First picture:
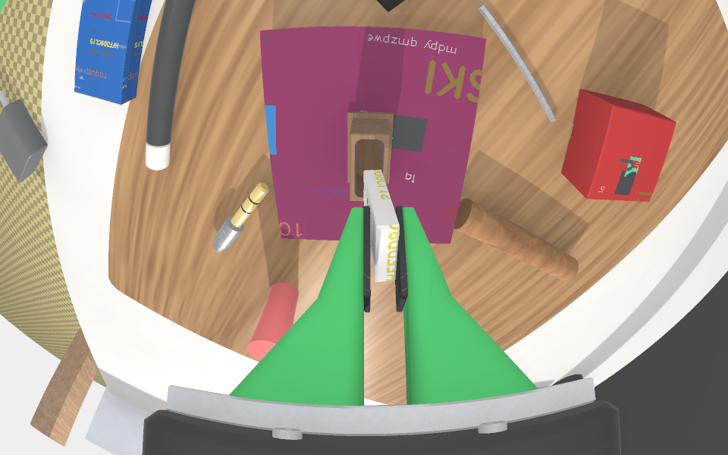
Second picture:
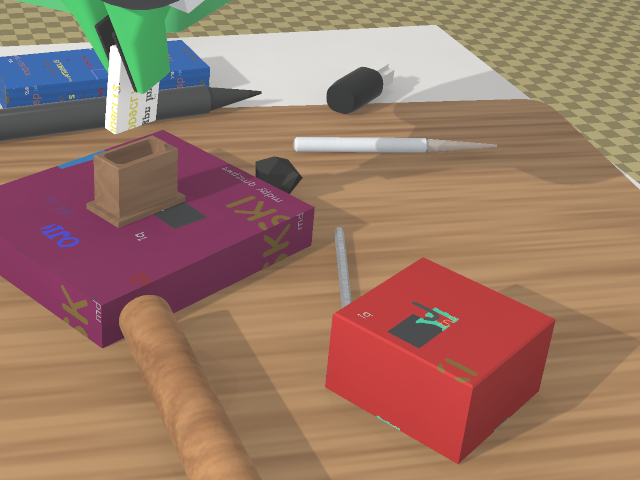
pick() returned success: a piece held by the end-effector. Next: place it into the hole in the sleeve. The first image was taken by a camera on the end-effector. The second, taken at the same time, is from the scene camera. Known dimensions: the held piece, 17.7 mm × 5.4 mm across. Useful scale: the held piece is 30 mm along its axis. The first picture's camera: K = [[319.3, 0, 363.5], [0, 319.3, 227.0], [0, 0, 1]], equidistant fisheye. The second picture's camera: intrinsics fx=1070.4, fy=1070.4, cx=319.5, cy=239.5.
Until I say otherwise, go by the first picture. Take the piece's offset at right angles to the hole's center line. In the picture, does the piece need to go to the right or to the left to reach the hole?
It needs to go to the left.
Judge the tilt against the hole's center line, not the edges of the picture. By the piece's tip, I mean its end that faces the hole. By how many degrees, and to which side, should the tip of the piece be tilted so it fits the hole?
7° to the right
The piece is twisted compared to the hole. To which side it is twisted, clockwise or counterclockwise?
Counterclockwise
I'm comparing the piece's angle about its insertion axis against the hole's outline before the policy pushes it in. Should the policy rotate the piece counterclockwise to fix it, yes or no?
No.
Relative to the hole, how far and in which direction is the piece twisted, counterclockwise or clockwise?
It's twisted 2° counterclockwise.
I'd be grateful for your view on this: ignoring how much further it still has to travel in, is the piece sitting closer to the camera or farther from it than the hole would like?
farther
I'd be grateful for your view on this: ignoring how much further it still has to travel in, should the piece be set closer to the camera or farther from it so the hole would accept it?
closer
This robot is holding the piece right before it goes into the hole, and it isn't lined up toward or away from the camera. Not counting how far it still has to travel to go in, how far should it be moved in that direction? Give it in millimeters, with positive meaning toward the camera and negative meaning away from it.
+3.4 mm
